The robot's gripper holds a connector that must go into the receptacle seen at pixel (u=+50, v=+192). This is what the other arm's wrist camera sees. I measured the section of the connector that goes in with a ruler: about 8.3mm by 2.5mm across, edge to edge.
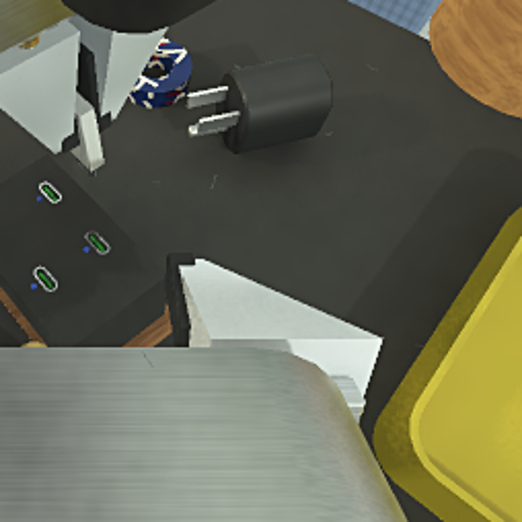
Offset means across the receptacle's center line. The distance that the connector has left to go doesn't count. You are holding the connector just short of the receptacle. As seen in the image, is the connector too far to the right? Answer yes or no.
Yes

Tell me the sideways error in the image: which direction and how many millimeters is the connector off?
Right, 14 mm

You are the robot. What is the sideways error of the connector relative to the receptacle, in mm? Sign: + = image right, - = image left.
+14 mm
